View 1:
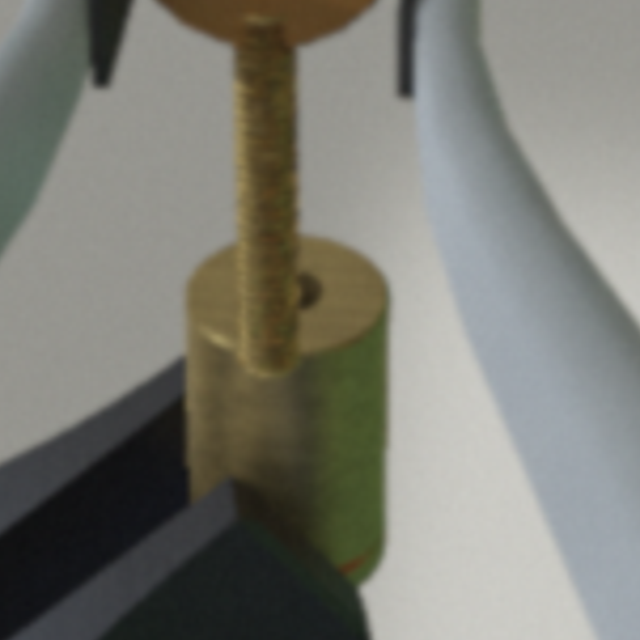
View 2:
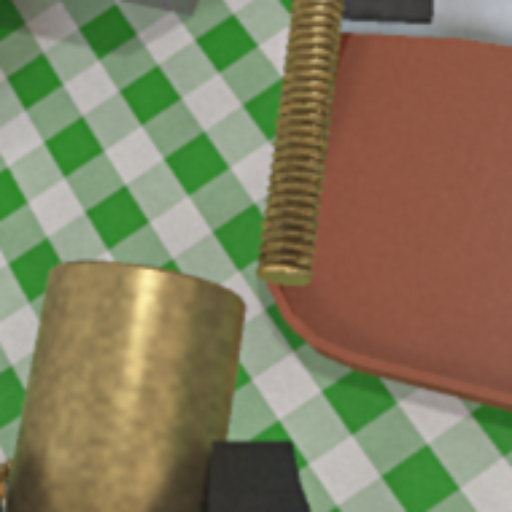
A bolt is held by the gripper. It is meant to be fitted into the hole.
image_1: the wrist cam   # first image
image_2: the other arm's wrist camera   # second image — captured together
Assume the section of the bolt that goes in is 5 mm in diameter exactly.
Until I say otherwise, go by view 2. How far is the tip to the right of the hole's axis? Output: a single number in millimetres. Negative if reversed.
11.4
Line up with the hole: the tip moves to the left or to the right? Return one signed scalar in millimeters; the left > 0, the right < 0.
11.4
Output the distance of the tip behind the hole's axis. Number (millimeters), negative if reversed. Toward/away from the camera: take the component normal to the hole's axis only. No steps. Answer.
-3.1
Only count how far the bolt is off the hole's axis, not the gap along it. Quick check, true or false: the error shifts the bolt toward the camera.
True
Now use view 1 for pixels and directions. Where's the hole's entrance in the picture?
(287, 290)
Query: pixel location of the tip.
(270, 360)
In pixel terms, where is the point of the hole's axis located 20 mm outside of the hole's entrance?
(284, 85)
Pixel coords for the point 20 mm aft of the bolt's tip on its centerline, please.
(266, 145)
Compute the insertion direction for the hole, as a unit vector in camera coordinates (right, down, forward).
[0.02, 0.88, 0.48]
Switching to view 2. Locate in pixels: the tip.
(283, 278)
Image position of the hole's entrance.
(148, 287)
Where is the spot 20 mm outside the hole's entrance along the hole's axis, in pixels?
(184, 80)
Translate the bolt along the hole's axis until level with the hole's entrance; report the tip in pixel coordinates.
(280, 300)
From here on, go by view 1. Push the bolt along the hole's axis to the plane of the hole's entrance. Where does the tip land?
(270, 379)
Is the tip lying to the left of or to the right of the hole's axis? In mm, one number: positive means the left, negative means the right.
1.5
